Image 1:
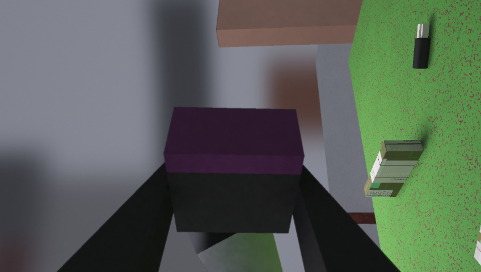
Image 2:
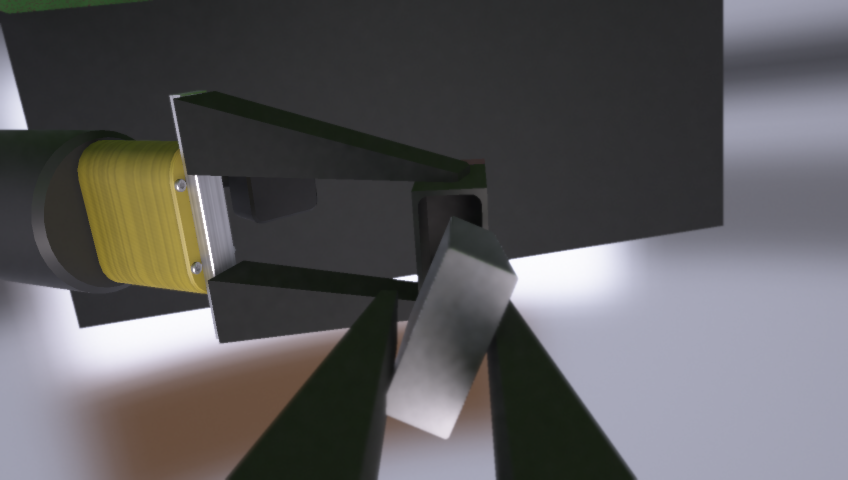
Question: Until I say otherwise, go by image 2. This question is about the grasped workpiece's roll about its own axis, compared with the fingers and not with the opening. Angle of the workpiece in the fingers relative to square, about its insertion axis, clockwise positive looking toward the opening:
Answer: +21°
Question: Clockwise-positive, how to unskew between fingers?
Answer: -21°
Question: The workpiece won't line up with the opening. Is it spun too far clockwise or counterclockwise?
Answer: It's spun 25° too far clockwise.
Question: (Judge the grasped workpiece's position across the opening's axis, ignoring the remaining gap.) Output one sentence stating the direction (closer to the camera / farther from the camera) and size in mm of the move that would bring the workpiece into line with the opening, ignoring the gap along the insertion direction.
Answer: Move it 3 mm closer to the camera.
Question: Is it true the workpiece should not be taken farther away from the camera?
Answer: Yes
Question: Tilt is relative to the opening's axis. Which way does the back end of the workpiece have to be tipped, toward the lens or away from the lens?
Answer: Away from the lens
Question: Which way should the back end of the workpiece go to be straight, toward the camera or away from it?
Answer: Away from the camera, by 13°.
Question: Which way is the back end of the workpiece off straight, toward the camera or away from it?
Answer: Toward the camera, by 13°.
